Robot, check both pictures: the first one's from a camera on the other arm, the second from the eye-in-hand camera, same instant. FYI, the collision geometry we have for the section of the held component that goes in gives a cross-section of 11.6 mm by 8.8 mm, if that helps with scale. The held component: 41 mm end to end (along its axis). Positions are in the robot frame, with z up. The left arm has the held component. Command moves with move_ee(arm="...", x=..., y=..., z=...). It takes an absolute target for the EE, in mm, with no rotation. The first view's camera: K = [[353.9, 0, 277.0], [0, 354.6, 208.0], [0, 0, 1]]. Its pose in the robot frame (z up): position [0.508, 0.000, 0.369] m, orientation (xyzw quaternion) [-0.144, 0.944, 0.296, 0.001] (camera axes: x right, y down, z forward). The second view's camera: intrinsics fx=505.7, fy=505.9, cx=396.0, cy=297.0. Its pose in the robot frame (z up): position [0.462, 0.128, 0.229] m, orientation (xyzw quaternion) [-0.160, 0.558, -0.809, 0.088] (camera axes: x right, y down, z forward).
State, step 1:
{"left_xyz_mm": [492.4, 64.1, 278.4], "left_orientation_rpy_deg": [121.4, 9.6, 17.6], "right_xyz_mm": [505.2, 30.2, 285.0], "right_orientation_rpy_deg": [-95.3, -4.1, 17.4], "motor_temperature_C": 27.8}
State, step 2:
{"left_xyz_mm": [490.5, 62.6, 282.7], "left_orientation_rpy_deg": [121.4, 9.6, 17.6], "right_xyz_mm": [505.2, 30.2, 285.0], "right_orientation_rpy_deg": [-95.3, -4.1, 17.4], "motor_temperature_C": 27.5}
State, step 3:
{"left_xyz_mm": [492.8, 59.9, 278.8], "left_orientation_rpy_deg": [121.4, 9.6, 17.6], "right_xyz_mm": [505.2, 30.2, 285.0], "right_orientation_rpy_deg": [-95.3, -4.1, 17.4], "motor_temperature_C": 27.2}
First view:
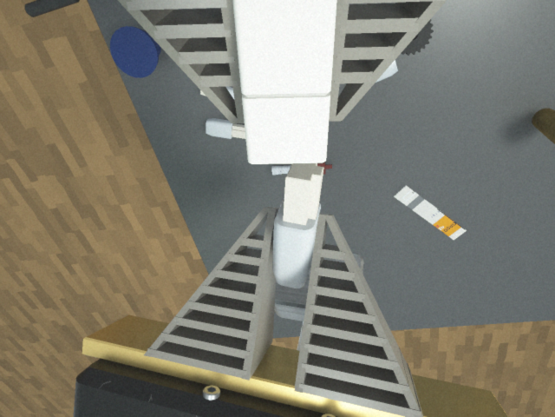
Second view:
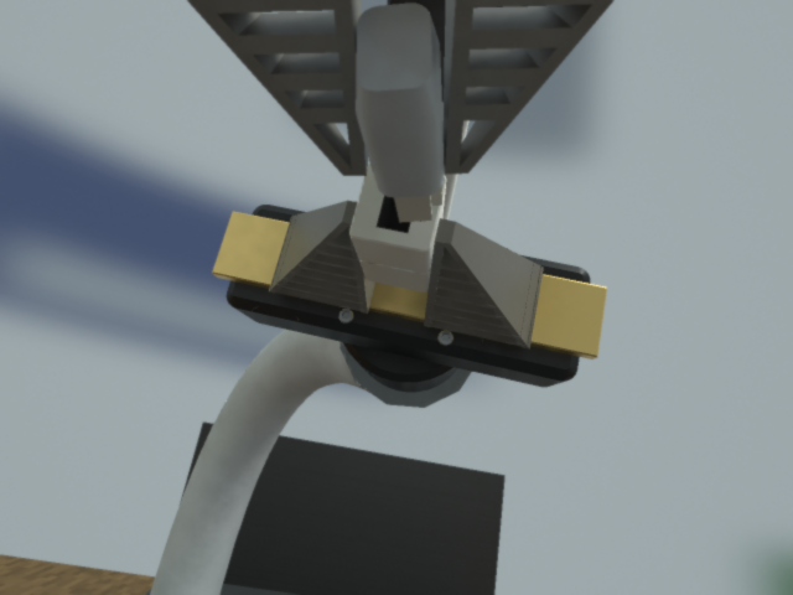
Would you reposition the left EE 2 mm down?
move_ee(arm="left", x=492.8, y=59.9, z=276.8)

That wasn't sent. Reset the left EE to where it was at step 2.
move_ee(arm="left", x=490.5, y=62.6, z=282.7)

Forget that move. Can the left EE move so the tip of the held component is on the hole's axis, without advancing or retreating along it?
move_ee(arm="left", x=496.7, y=61.2, z=279.8)
